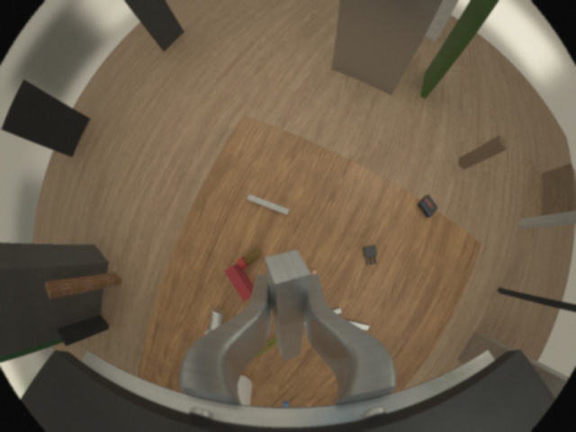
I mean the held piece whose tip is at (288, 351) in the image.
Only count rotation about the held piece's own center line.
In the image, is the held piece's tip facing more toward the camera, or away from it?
away
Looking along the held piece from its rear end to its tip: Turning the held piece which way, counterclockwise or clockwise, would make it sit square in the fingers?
clockwise
